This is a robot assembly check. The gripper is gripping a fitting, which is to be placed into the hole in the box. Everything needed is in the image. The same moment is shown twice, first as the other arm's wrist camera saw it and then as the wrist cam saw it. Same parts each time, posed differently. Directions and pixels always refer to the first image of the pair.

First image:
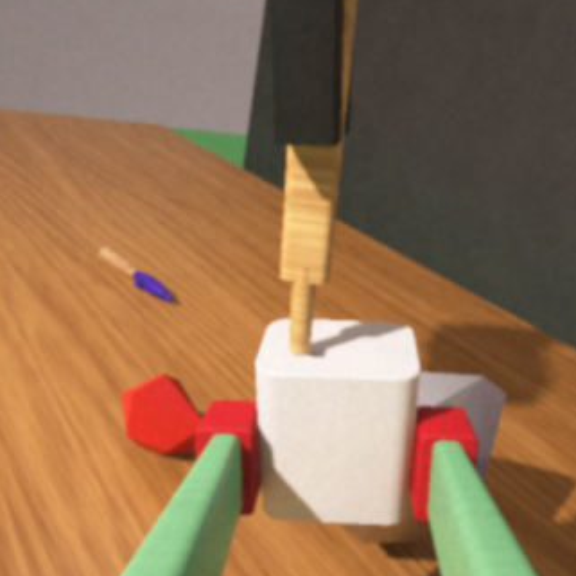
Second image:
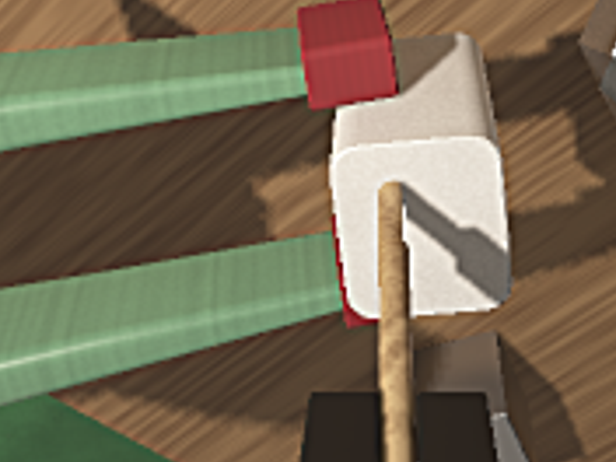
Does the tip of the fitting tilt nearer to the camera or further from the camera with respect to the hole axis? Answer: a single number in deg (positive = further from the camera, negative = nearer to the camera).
0
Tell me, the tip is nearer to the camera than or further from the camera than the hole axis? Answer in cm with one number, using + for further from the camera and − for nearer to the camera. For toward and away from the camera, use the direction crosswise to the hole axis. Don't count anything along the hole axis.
0.0
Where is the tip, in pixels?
(299, 350)
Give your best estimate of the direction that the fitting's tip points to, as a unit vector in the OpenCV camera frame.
[-0.09, 0.89, 0.45]

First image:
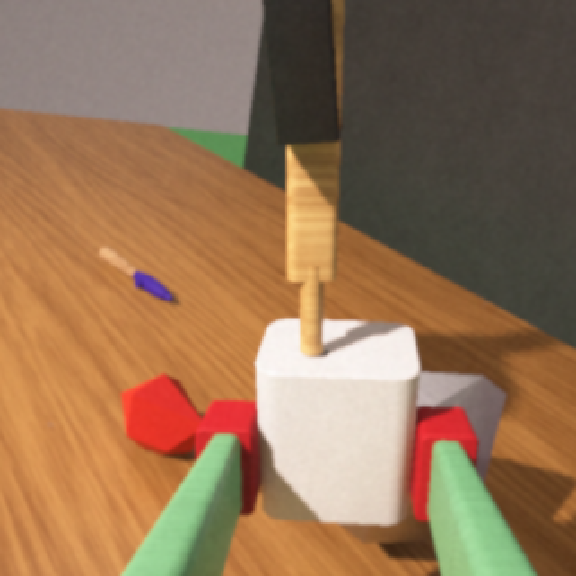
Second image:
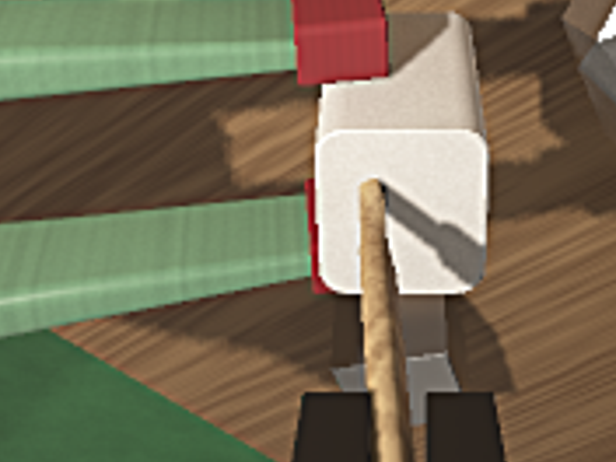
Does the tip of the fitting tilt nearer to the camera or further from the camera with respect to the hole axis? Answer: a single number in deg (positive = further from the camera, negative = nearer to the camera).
-4
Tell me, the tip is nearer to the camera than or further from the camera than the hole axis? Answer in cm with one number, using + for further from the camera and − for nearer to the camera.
-0.1
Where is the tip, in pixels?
(311, 351)
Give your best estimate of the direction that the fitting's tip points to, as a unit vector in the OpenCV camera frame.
[-0.02, 0.92, 0.39]

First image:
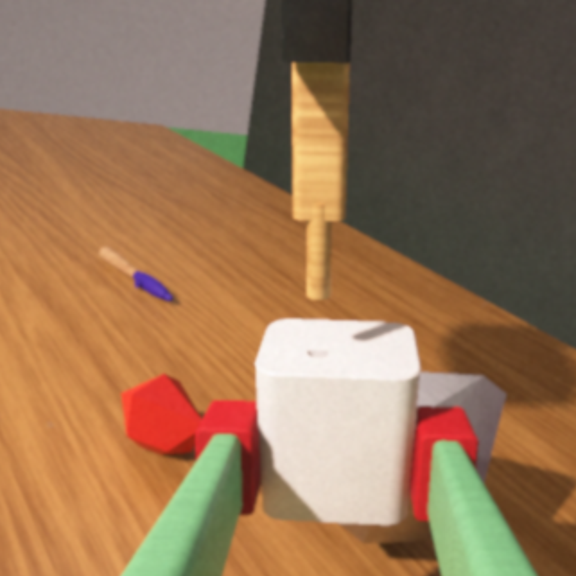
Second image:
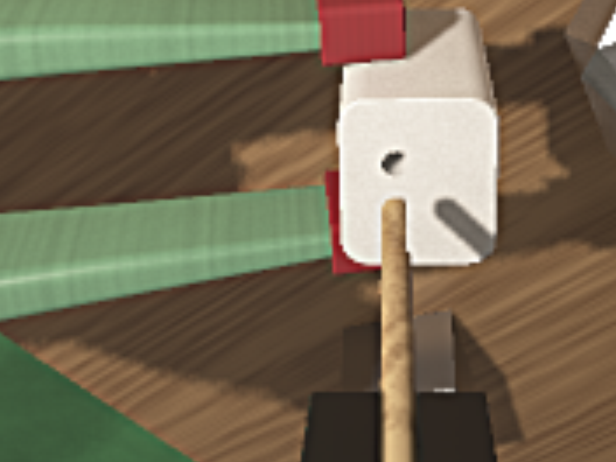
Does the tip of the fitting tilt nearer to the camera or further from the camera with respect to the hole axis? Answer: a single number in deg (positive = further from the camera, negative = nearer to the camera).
0
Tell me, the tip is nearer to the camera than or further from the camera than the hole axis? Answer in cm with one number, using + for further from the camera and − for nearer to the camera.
0.0
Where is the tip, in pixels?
(318, 295)
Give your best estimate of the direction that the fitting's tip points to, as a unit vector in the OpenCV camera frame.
[-0.02, 0.89, 0.45]
